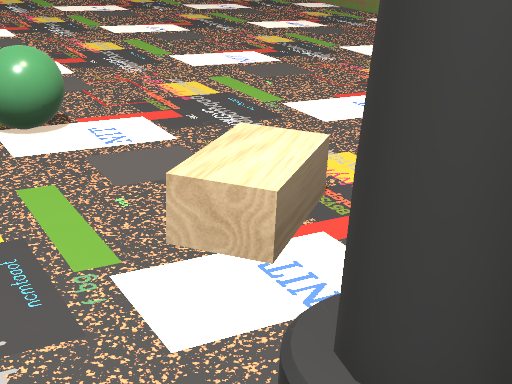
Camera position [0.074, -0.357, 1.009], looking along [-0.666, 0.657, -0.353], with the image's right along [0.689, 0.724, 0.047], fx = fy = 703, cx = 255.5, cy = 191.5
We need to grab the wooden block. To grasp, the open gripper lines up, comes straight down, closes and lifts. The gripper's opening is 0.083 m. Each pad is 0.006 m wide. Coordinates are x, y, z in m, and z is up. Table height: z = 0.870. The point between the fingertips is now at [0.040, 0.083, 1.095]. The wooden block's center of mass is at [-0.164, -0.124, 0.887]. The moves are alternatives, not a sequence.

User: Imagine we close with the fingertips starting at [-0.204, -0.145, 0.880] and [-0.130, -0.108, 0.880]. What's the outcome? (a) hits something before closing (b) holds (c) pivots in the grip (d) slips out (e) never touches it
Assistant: b

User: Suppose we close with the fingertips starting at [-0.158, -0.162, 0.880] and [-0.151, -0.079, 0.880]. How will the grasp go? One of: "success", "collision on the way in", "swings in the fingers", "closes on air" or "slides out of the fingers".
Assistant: collision on the way in

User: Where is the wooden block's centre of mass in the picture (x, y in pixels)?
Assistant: [254, 184]

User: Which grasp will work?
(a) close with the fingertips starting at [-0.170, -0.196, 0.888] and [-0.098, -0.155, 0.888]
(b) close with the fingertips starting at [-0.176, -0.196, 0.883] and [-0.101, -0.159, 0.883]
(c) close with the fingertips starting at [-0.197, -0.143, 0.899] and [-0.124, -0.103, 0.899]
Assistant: (c)

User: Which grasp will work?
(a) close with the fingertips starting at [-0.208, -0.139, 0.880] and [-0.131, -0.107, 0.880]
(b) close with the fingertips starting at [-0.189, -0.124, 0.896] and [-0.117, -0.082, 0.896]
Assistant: (a)
